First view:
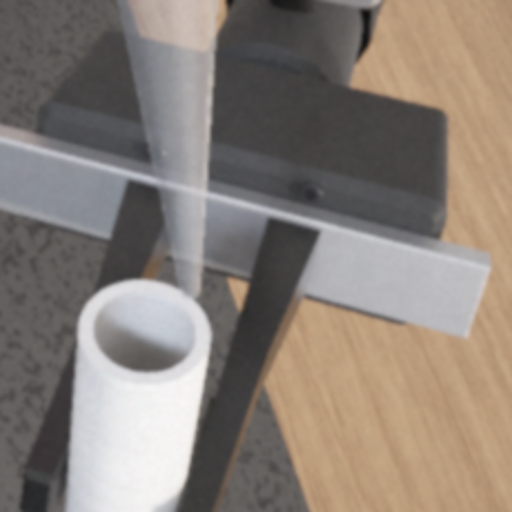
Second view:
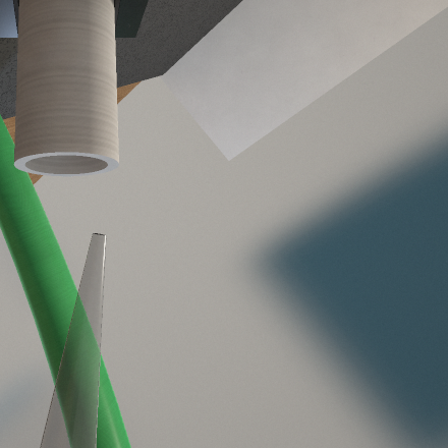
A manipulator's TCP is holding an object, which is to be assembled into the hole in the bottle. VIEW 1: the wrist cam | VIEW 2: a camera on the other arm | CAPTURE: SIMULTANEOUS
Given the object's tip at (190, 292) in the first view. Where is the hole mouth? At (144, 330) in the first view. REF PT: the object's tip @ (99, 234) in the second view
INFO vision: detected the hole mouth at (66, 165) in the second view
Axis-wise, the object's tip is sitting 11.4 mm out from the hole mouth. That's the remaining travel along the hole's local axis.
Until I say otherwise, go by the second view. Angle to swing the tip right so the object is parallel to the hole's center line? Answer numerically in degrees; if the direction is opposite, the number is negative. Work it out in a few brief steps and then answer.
Tip at (99, 234)
20 mm back along its center line: (80, 362)
If it were straight, that would be at (102, 364)
The difference has a component of 21.2 px left
At about 6.41 px/mm, that's 21.2 / 6.41 = 3.3 mm
Its rear end leans asin(3.3 / 20) = 9° that way, so its tip points right
Answer: -9

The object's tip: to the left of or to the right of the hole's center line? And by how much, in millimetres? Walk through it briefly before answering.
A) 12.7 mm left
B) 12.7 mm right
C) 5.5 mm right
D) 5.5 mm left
Tip at (99, 234), hole at (66, 165)
Gap along the axis ≈ 11.4 mm
Pushed straight in, it lands at (98, 167)
Its miss has a component of 31.9 px right
Scale that way ≈ 5.8 px/mm
Offset = 31.9 / 5.8 = 5.5 mm
Answer: C

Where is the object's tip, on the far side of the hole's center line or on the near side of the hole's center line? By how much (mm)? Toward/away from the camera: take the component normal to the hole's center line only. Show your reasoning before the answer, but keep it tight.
The second view: tip at (99, 234), hole at (66, 165)
The first view: tip at (190, 292), hole at (144, 330)
Let g be the gap along the axis, d the offset away from the second view's camera, and s the offset to the right in the second view
s ≈ 5.5 mm
In the second view it looks 11.5 mm out along the axis: 0.97 g + 0.23 d - 0.01 s = 11.5
In the first view it looks 5.4 mm out along the axis: 0.65 g - 0.75 d - 0.11 s = 5.4
Solving: g = 11.5 mm, d = 1.9 mm
Answer: far side, 1.9 mm
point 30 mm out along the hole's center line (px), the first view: (165, 162)
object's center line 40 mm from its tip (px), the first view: (169, 24)
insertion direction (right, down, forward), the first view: [-0.09, 0.82, 0.56]
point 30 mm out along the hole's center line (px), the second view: (66, 356)
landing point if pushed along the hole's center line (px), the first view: (181, 351)
